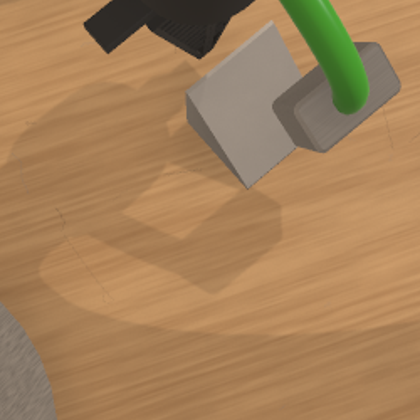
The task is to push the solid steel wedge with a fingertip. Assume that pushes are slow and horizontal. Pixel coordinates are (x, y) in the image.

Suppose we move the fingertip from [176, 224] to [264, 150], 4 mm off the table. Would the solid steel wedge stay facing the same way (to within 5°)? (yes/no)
no
